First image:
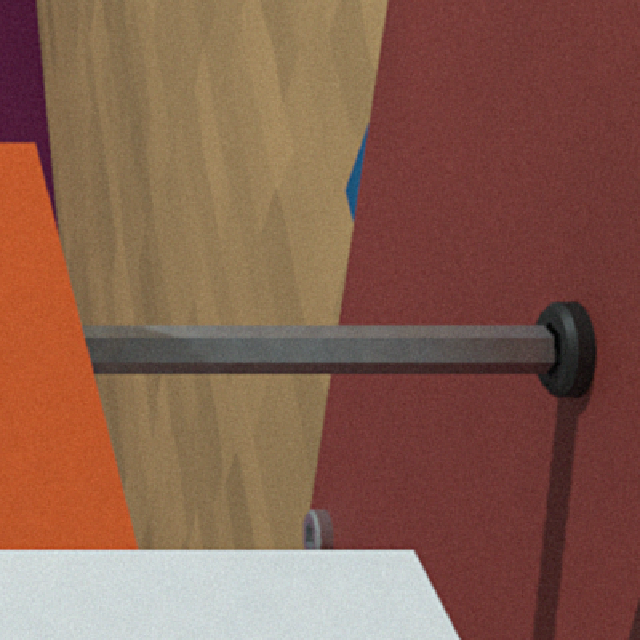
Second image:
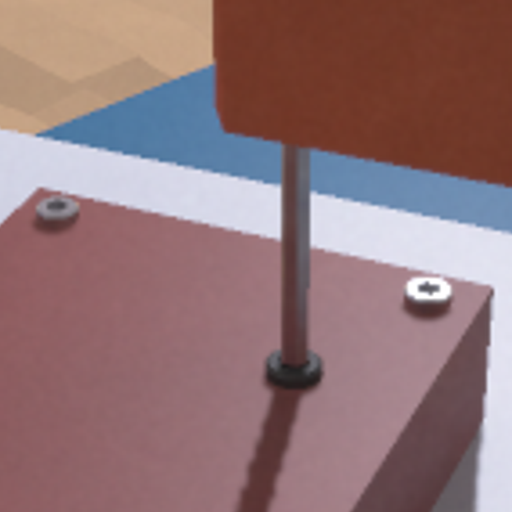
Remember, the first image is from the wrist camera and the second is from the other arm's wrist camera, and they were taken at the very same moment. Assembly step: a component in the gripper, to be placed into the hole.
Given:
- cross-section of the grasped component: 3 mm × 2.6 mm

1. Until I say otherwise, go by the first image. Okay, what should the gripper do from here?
It's lined up and straight, so push it straight in.
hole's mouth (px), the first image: (549, 349)
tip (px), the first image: (547, 350)
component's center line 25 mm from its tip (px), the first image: (143, 350)
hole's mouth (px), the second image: (294, 360)
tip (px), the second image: (294, 359)
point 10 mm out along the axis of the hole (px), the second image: (294, 276)
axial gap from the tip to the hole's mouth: 0.2 mm
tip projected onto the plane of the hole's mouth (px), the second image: (294, 361)
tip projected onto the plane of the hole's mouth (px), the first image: (550, 350)

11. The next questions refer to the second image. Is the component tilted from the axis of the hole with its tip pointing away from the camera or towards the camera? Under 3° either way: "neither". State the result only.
neither
